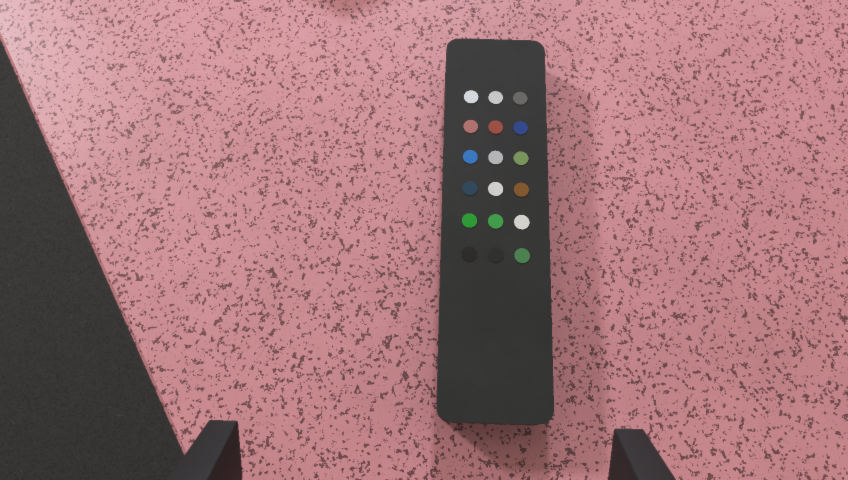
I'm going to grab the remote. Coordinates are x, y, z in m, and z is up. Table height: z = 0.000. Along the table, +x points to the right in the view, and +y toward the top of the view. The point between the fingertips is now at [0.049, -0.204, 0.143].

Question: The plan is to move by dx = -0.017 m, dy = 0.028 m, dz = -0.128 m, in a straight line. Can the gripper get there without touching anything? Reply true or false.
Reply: false

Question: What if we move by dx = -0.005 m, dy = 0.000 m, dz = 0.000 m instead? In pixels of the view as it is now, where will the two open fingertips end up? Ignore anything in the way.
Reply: [219, 450] and [589, 458]

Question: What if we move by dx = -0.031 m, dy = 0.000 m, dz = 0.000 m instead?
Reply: [106, 450] and [475, 458]

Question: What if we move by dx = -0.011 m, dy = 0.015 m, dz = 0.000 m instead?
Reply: [199, 384] and [558, 392]
